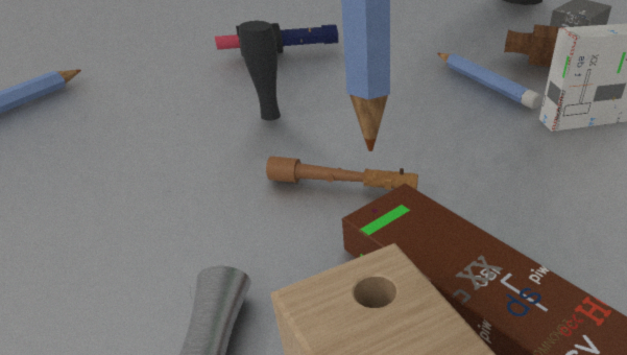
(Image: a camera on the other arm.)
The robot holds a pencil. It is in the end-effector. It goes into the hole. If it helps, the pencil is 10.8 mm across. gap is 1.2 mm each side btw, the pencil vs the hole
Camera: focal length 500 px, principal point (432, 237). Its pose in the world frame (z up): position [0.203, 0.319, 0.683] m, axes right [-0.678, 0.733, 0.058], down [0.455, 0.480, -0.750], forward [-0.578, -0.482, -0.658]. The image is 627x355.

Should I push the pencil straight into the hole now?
Yes. It's lined up and straight, so guide it straight in.
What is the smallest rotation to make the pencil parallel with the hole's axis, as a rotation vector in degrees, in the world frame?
[0, 0, 0]
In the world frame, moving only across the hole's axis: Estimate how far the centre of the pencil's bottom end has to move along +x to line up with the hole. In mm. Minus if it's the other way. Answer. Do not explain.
0.1
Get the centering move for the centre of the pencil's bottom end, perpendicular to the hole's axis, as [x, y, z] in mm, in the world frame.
[0.1, 0.5, 0.0]
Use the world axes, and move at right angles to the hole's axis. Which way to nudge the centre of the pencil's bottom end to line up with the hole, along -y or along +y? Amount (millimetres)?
0.5 mm +y
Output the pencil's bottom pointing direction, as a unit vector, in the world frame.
[0.00, 0.00, -1.00]
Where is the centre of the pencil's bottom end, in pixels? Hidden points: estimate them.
(370, 150)
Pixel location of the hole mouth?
(375, 290)
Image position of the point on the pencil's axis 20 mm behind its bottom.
(368, 70)
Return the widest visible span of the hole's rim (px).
43
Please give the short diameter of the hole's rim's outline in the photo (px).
31
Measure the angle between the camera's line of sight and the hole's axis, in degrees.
42.6
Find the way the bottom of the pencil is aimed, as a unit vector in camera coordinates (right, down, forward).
[-0.06, 0.75, 0.66]
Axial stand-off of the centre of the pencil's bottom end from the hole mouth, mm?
49.4 mm
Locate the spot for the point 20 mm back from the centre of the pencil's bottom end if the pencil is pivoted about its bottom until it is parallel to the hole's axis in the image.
(368, 70)
